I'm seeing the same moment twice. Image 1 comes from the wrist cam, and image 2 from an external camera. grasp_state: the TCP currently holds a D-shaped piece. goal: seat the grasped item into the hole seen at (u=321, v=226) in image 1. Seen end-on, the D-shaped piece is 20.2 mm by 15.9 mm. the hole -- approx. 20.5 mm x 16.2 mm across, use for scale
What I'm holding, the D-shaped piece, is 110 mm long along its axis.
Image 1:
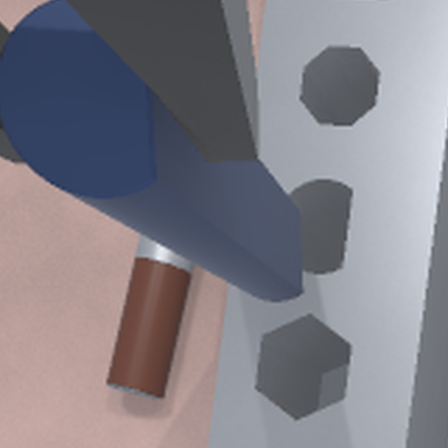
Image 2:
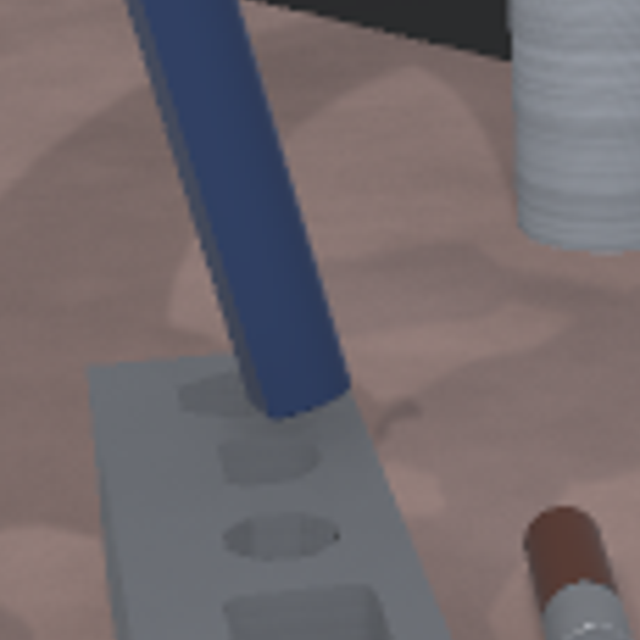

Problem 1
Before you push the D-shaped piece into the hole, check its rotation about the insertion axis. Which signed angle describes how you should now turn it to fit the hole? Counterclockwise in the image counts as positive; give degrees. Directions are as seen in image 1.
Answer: -7.5°
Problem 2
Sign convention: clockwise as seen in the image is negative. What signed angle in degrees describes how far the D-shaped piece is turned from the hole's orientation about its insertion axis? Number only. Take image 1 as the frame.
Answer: 7.5
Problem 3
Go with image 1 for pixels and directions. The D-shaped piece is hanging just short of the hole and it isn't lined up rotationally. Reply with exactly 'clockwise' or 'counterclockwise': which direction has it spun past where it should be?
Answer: counterclockwise
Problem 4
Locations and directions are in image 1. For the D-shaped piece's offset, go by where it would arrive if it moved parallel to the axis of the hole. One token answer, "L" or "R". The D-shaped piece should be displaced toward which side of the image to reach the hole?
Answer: R
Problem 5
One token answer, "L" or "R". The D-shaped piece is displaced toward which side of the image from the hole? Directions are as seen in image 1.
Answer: L
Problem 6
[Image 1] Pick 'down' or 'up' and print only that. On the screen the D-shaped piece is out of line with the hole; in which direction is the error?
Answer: down
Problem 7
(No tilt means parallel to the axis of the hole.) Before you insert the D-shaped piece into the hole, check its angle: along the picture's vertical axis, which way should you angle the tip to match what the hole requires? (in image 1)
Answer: Down
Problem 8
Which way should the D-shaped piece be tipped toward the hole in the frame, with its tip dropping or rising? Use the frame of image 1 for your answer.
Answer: dropping
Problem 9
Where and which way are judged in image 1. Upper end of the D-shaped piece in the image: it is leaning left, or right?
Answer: right
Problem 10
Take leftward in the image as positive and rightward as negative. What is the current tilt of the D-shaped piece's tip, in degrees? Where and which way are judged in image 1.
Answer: 10.9°
